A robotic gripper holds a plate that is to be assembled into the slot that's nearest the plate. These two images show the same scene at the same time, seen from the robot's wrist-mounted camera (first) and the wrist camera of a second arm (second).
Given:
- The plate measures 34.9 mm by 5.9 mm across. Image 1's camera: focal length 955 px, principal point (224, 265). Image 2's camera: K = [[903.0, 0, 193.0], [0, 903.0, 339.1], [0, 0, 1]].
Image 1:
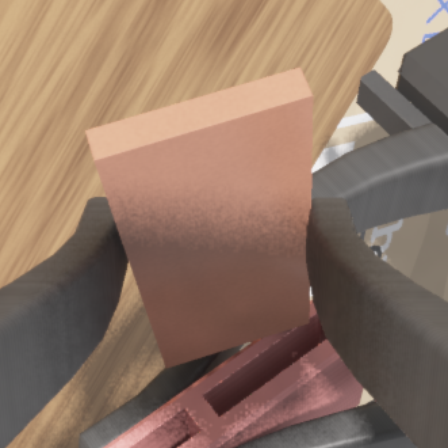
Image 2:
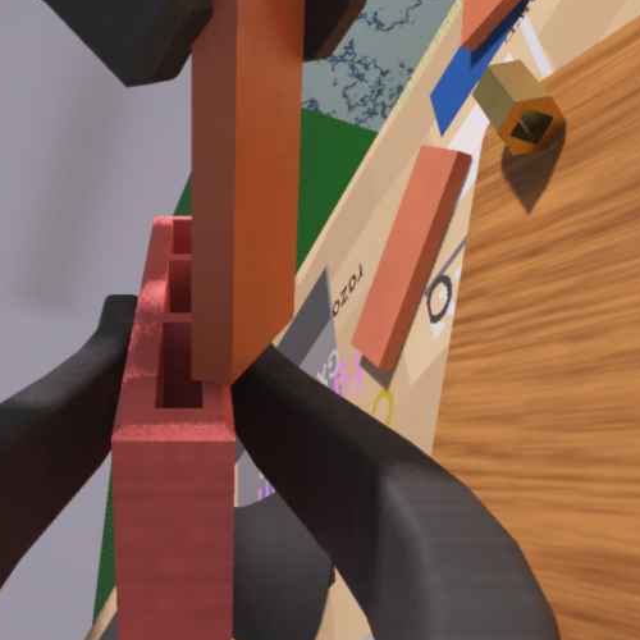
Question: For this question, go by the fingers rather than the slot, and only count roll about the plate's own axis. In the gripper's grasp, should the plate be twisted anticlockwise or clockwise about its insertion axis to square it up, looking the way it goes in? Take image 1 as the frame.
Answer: Clockwise

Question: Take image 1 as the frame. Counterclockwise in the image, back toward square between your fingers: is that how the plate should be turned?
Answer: No

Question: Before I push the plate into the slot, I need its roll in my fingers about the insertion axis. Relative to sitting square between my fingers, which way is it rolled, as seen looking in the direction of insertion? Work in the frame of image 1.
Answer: Counterclockwise

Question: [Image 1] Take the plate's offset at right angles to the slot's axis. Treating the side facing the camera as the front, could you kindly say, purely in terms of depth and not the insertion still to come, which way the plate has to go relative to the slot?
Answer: Toward the front

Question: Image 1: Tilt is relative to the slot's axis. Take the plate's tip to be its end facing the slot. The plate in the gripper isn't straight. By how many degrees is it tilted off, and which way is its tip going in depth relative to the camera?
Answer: 2°, tip away from the camera

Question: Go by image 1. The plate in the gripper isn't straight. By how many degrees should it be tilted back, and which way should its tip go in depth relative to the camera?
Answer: 2°, tip toward the camera

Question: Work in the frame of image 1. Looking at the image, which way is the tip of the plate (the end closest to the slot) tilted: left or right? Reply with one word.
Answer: right

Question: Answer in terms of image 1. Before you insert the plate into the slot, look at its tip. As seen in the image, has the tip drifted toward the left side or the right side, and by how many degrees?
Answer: The right side, 2 degrees

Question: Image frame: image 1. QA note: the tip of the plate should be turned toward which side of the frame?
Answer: Left

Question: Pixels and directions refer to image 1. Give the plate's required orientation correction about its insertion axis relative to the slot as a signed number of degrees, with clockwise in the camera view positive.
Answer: -20°

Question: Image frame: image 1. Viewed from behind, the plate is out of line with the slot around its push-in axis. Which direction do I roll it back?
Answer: Counterclockwise

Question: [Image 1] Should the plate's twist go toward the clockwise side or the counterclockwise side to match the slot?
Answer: counterclockwise

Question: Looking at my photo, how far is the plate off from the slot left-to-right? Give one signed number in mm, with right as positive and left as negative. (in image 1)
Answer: -9 mm
